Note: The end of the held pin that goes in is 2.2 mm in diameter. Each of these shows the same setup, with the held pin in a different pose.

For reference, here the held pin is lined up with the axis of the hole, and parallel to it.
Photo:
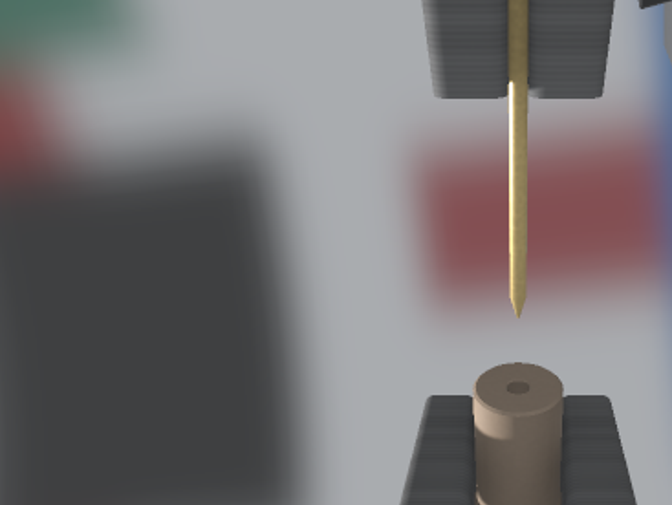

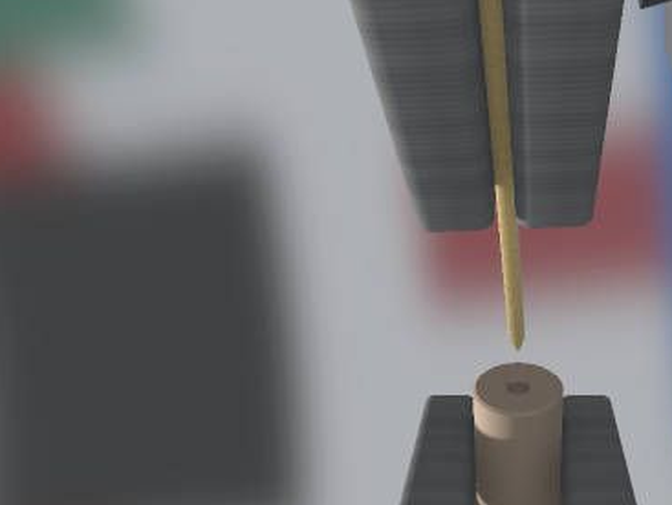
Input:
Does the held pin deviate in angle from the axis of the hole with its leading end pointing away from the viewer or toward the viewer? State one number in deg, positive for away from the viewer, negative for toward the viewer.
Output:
+21
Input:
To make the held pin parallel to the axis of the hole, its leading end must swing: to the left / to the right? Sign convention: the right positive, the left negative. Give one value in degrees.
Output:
-3
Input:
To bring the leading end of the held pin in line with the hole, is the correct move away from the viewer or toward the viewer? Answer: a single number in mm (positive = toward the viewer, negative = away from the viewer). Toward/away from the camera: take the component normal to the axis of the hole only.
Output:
+1
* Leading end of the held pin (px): [517, 350]
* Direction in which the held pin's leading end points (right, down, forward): [0.04, 0.62, 0.78]

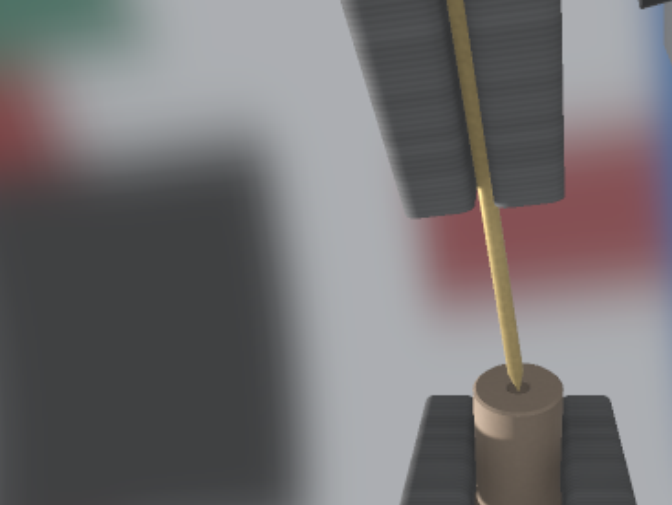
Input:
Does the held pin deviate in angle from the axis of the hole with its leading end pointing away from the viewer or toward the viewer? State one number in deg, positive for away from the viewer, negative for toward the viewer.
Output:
+2
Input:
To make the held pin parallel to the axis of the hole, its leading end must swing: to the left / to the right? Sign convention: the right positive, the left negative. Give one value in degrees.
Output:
-7
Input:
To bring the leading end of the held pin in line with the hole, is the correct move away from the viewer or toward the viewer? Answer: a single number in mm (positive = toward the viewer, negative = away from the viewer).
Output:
-1
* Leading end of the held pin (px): [518, 390]
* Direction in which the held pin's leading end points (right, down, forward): [0.12, 0.84, 0.53]

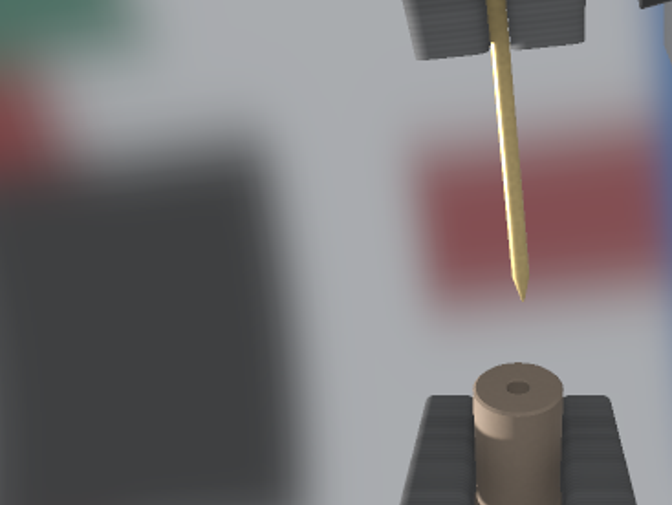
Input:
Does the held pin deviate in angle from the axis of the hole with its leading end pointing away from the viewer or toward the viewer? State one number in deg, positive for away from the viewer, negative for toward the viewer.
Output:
-11
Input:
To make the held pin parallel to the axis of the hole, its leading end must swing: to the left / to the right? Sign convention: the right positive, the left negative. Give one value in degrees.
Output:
-5
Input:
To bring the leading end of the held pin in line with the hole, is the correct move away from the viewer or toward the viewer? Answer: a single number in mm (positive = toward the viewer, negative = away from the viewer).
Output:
-3
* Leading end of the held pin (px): [523, 301]
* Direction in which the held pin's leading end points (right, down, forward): [0.09, 0.94, 0.33]

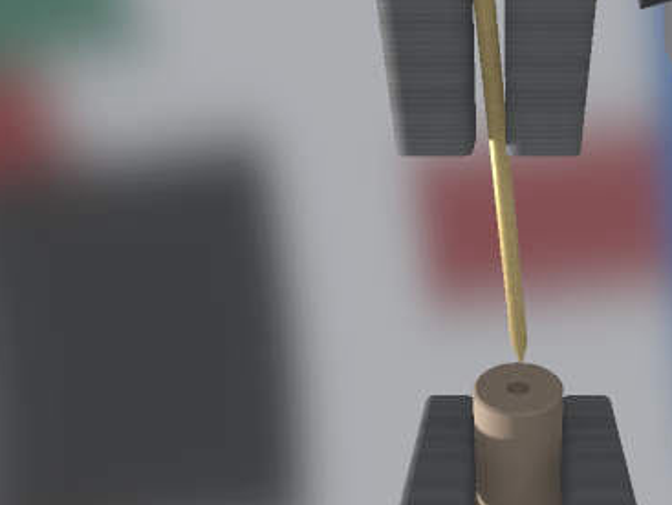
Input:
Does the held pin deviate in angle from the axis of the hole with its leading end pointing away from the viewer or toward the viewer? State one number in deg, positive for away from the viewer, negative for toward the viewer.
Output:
+3
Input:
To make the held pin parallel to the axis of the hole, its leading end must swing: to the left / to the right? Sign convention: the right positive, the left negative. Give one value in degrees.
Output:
-5
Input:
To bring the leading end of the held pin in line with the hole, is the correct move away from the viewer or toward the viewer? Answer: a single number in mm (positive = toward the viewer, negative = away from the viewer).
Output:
-3
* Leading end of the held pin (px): [521, 362]
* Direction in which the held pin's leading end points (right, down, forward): [0.08, 0.84, 0.54]

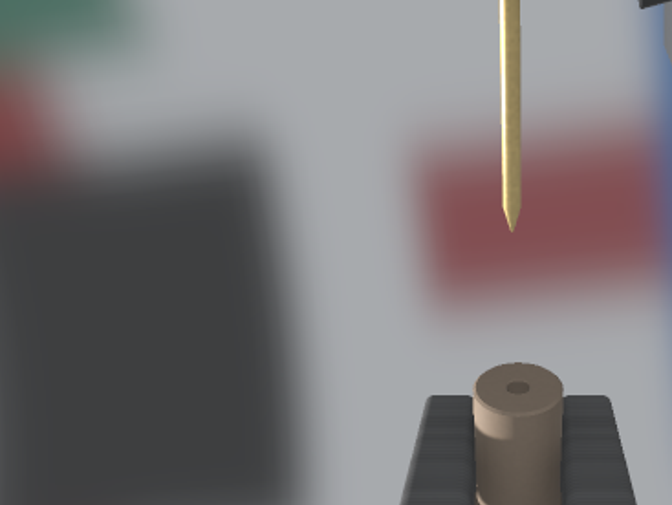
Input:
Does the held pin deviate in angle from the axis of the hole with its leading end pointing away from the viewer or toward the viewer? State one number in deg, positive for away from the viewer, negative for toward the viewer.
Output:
+2
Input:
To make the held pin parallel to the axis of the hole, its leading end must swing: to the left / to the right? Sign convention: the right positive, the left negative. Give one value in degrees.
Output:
0
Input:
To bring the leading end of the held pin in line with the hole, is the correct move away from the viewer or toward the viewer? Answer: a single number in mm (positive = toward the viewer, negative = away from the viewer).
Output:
-2
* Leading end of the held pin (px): [512, 231]
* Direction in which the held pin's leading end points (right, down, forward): [0.01, 0.84, 0.54]

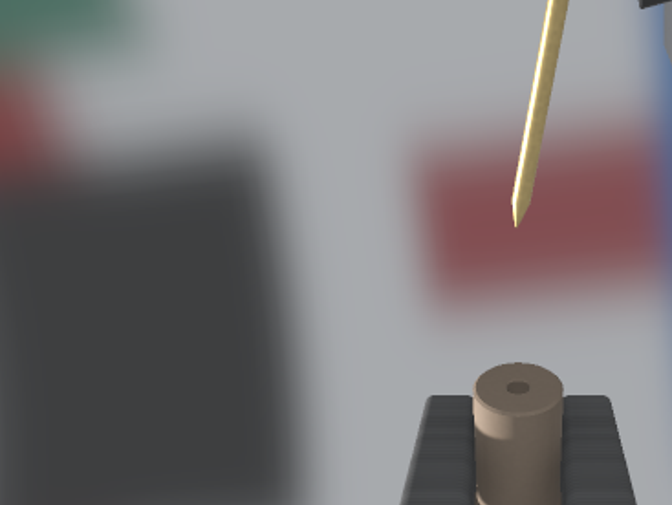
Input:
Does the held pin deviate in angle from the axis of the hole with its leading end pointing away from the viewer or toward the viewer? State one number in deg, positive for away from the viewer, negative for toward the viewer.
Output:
0
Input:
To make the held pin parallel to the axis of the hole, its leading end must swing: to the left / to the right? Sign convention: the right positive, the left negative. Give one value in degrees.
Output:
+10
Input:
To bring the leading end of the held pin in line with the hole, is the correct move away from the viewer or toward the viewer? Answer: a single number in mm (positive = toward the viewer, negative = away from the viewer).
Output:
-3
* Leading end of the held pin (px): [516, 227]
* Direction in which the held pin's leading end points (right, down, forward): [-0.17, 0.85, 0.50]
